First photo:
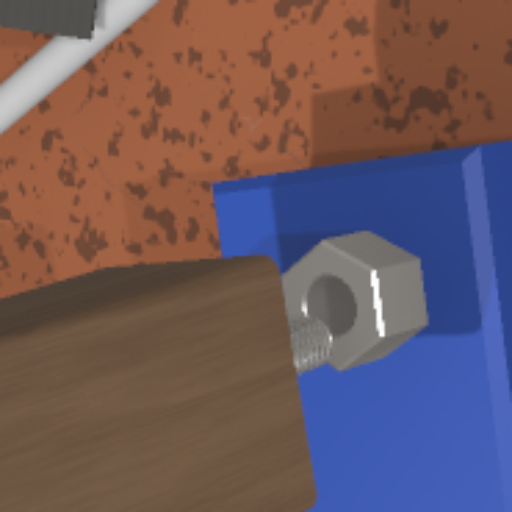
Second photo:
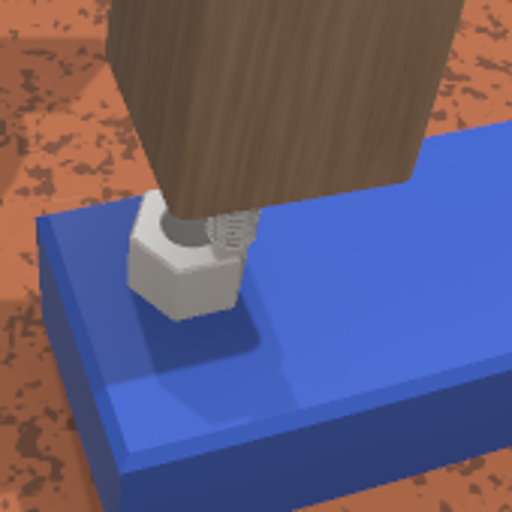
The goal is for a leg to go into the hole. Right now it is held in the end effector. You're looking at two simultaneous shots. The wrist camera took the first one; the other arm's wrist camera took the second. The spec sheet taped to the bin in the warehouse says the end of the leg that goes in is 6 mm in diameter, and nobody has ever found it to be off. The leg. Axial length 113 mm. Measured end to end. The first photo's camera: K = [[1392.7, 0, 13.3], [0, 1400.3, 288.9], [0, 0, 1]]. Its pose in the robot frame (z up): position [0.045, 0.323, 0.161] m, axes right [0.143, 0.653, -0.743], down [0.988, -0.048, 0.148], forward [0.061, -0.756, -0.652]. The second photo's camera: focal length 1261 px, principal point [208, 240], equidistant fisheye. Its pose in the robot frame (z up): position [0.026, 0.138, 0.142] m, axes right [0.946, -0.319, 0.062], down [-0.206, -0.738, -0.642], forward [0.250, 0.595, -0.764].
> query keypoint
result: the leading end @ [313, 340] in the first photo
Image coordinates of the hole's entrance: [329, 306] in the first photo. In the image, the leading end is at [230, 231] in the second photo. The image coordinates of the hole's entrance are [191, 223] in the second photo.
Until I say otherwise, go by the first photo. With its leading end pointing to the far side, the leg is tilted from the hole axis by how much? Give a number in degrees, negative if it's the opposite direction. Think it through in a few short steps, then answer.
If it were straight, the leg would be seen about 38° from end-on
It's seen about 40° from end-on
Its tail end leans 40 - 38 = 2° to the far side, so its leading end points to the near side
=> -2
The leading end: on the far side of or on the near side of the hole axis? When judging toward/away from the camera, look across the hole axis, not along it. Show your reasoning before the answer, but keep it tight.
The first photo: leading end at [313, 340], hole at [329, 306]
The second photo: leading end at [230, 231], hole at [191, 223]
Let g be the gap along the axis, d the offset away from the first photo's camera, and s the offset downward in the first photo
s ≈ 3.3 mm
In the first photo it looks 2.7 mm out along the axis: 0.6 g + 0.8 d - 0.01 s = 2.7
In the second photo it looks -0.6 mm out along the axis: 0.65 g - 0.64 d + 0.41 s = -0.6
Solving: g = 0.2 mm, d = 3.3 mm
=> far side
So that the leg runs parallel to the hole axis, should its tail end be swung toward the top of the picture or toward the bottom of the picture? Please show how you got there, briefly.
Leading end at [313, 340]
30 mm back along its center line: [133, 407]
If it were straight, that would be at [134, 392]
The difference has a component of 14.5 px toward the bottom of the picture
At about 9.98 px/mm, that's 14.5 / 9.98 = 1.5 mm
Its tail end leans asin(1.5 / 30) = 3° that way, so its leading end points toward the top of the picture
=> up
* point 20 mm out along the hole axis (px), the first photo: [214, 336]
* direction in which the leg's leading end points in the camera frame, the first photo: [0.75, -0.20, 0.63]
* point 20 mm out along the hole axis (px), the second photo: [201, 98]
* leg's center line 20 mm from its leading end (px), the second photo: [255, 107]
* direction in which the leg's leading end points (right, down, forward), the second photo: [-0.12, 0.64, 0.76]
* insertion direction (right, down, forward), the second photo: [-0.06, 0.64, 0.76]
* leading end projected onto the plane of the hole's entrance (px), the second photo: [230, 233]
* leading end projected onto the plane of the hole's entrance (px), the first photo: [314, 340]
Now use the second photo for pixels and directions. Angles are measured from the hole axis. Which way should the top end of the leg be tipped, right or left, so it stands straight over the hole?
It should be tipped left.
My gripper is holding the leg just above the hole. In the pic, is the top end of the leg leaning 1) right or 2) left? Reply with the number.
1
